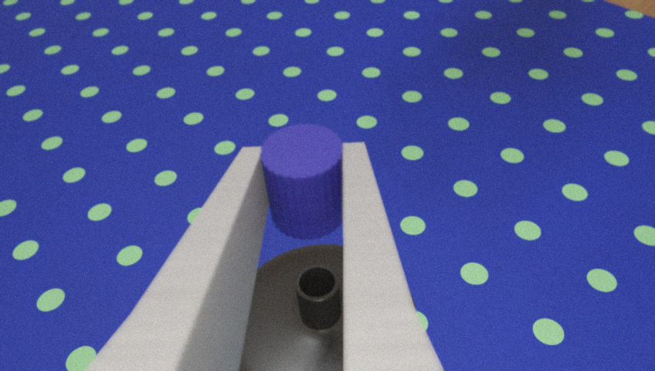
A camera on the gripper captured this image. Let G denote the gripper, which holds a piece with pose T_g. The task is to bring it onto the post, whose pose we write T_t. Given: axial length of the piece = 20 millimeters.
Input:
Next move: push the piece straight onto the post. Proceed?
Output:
Yes. It's lined up and straight, so slide it straight on.

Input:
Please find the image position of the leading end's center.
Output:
[308, 211]

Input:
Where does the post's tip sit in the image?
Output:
[317, 282]

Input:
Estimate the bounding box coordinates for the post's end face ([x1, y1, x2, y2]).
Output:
[295, 264, 339, 300]

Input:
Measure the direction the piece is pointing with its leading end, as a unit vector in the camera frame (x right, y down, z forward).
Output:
[0.06, 0.71, 0.70]

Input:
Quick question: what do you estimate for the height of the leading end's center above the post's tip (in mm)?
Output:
29

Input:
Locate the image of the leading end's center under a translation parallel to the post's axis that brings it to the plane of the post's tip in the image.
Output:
[317, 281]

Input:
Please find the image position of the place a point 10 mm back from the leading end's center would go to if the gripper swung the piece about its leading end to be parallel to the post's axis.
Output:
[305, 181]
